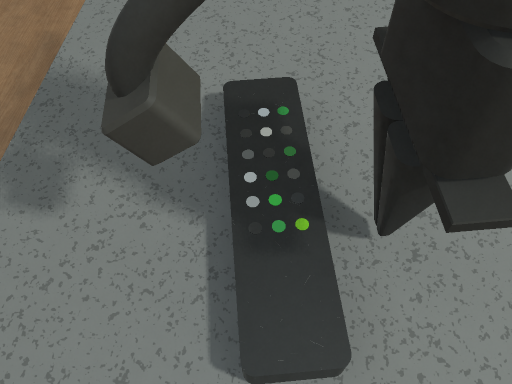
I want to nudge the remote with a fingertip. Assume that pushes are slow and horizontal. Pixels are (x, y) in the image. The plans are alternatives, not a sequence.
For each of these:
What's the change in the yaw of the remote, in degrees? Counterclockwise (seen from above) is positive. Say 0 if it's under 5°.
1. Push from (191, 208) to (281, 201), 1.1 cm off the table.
0
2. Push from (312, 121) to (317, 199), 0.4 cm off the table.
0
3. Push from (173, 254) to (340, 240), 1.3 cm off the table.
34
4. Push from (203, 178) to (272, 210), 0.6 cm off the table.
0
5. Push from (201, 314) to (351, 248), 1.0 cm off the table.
35
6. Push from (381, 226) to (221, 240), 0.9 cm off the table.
-34
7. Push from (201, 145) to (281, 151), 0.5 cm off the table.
-20
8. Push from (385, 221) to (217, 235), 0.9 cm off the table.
-34
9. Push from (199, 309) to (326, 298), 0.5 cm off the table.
26
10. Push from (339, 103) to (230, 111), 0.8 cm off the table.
24
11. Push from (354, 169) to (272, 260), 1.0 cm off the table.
-18
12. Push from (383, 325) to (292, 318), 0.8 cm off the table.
-13
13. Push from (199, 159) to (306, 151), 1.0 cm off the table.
-29
